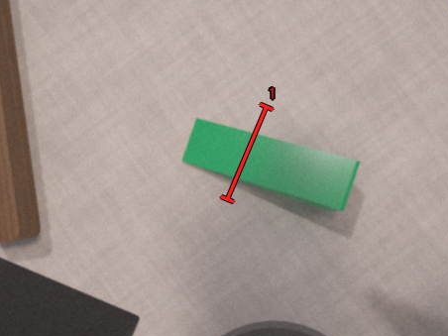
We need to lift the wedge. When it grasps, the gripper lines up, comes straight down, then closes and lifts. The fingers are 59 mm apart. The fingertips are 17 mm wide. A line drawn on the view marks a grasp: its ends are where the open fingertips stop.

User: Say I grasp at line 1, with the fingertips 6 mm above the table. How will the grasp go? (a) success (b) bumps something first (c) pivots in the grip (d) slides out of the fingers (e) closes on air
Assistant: a
